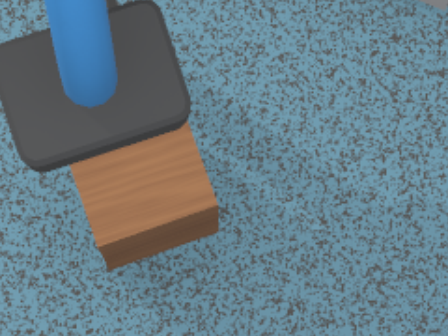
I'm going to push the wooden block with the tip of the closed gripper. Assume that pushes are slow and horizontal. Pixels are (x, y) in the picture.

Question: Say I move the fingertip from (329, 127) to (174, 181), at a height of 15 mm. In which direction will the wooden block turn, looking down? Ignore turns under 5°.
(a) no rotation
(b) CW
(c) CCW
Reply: a
